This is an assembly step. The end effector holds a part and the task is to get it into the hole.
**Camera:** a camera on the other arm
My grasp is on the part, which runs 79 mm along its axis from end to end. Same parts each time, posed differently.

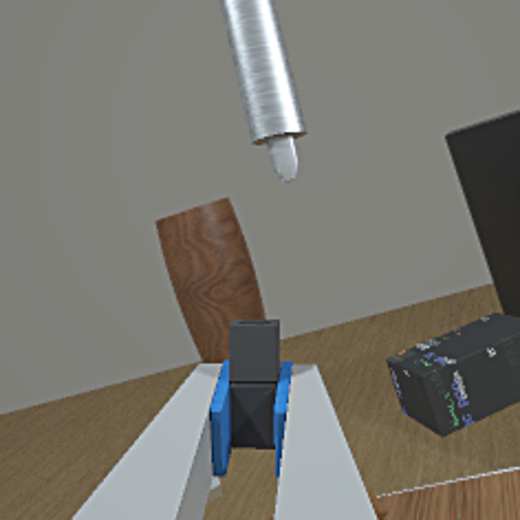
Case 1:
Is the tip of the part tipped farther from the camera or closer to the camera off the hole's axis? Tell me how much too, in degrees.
Closer, 16°
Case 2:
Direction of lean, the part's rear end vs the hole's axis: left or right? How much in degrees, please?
Left, 12°
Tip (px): [290, 180]
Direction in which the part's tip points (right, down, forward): [0.23, 0.93, -0.28]

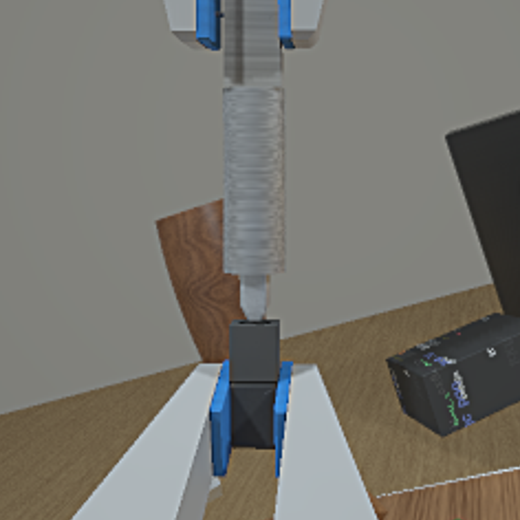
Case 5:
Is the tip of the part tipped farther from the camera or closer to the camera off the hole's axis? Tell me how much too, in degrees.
0°
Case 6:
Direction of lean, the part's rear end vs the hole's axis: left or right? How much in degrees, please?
0°
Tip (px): [254, 320]
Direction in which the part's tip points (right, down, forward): [0.01, 1.00, -0.02]

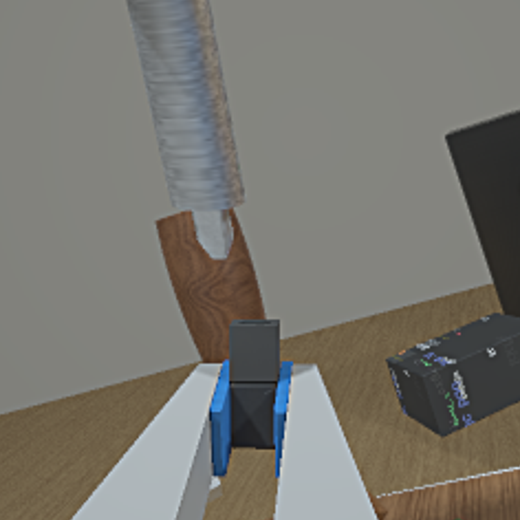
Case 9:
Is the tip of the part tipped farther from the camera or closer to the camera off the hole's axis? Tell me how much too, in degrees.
Farther, 20°
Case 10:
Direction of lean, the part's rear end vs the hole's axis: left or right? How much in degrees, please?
Left, 9°
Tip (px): [219, 256]
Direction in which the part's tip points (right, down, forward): [0.14, 0.93, 0.33]

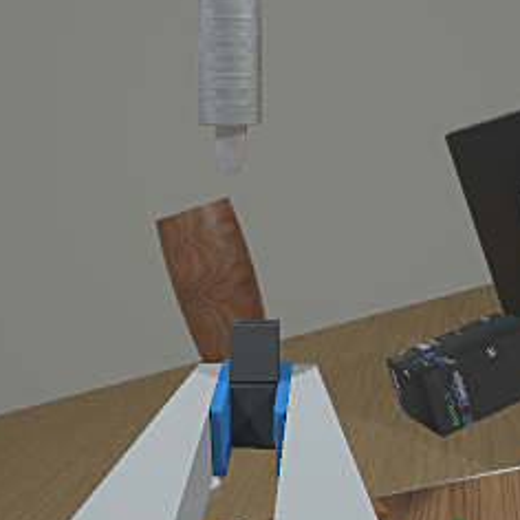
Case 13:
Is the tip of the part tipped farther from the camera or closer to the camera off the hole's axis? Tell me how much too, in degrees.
0°
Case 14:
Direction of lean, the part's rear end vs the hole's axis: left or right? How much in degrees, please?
0°
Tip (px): [231, 174]
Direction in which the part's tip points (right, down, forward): [0.01, 1.00, -0.01]

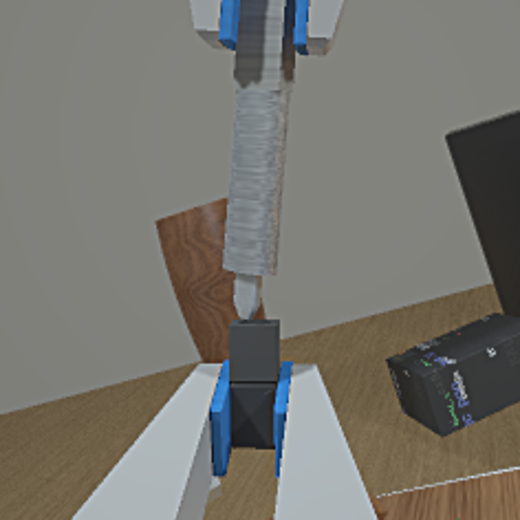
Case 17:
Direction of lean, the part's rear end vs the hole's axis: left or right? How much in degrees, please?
Right, 4°
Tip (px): [245, 318]
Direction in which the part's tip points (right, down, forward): [-0.07, 1.00, -0.02]

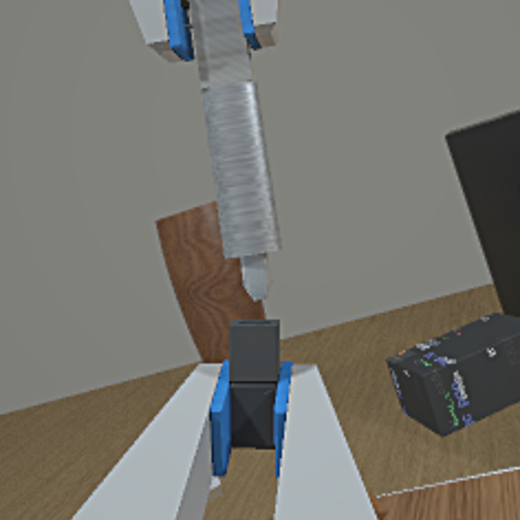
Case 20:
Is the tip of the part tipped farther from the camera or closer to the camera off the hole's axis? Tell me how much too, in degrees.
Closer, 6°
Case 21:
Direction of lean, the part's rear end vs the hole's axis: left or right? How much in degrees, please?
Left, 8°
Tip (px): [260, 299]
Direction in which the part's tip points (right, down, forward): [0.16, 0.98, -0.11]

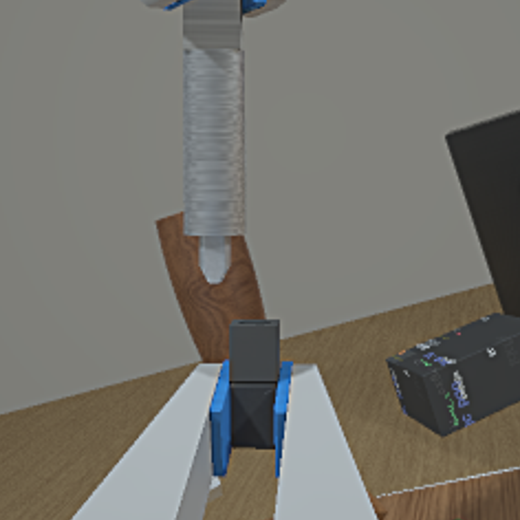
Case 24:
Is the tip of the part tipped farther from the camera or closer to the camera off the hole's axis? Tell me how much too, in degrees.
Farther, 1°
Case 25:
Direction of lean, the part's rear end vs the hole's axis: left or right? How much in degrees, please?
0°
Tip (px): [214, 282]
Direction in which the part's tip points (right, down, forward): [0.01, 1.00, -0.01]

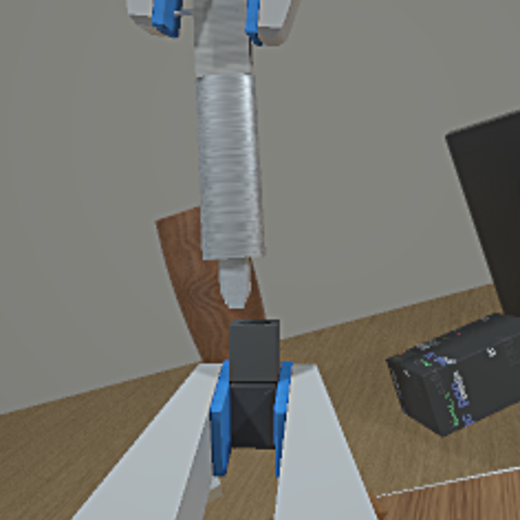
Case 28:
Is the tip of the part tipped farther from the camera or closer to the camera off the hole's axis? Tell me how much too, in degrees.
Closer, 9°
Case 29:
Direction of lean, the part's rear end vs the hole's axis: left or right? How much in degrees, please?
Left, 3°
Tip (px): [236, 308]
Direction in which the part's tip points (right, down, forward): [0.07, 0.98, -0.18]
